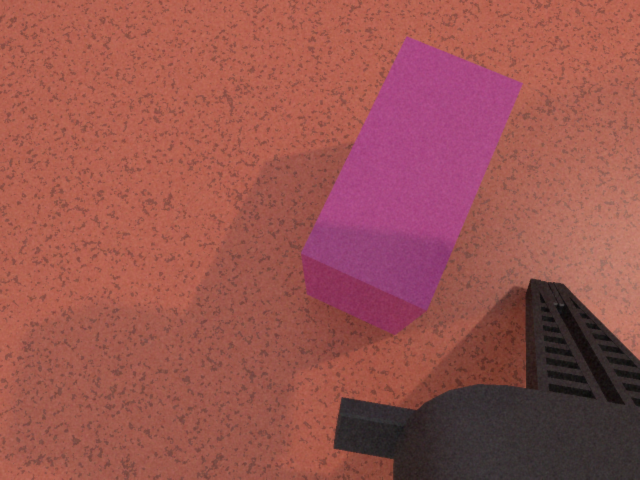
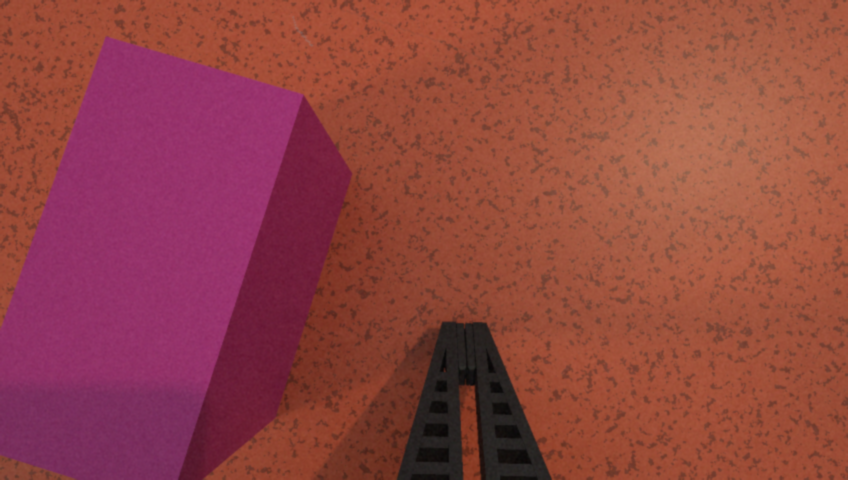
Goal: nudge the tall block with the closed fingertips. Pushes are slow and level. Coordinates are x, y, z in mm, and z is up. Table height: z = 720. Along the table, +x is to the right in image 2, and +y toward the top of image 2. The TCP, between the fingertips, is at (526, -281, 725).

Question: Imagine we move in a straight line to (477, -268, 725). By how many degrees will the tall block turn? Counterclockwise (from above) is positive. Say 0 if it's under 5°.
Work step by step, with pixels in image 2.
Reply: The push goes from (463, 331) to (274, 281).
In image 2, it goes mostly left.
The center of mass is at (210, 271). Projected to the push's height, it's at (248, 274).
The push's line passes through the center of mass.
Pushing left, through the center of mass, slides it with almost no turn.
Answer: 0
